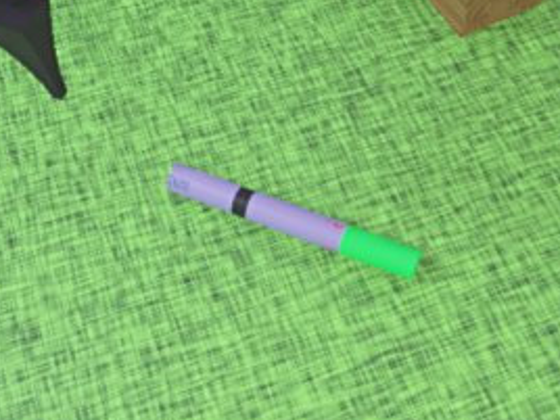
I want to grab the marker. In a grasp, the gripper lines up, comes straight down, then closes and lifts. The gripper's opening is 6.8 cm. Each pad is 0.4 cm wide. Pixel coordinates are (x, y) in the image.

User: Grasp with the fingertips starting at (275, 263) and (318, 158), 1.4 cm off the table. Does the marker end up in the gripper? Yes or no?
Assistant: No
